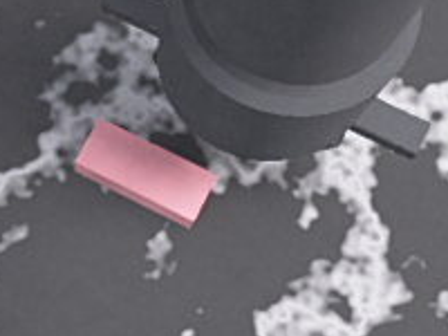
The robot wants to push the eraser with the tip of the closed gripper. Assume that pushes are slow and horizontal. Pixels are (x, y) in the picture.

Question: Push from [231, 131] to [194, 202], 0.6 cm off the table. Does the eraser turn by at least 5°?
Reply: Yes
